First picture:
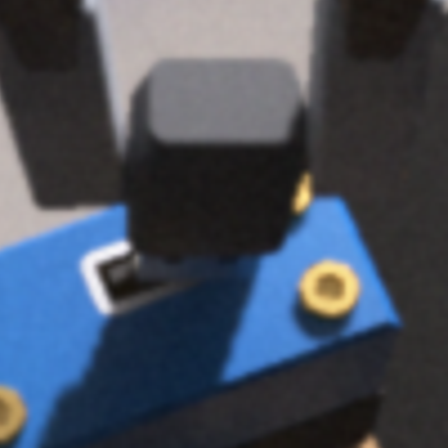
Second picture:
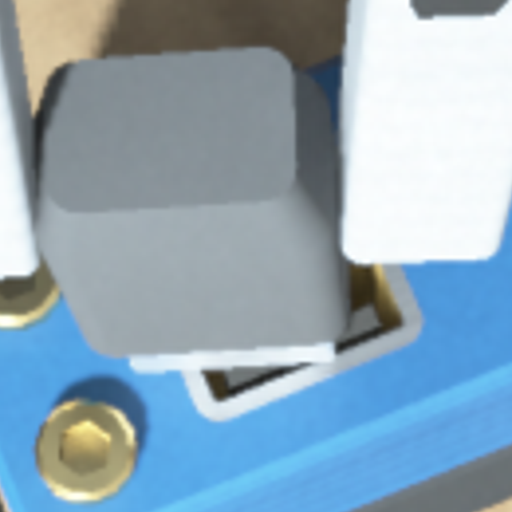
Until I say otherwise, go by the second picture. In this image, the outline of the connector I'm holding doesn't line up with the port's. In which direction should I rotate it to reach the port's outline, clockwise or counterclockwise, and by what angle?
Counterclockwise, 20°.
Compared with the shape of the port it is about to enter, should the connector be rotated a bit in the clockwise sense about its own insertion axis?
No
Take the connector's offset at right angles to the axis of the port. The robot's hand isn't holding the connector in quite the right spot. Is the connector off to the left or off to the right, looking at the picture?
It's off to the left.
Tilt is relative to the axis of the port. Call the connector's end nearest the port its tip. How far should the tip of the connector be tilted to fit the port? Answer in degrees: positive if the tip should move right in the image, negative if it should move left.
-3°
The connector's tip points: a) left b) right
b
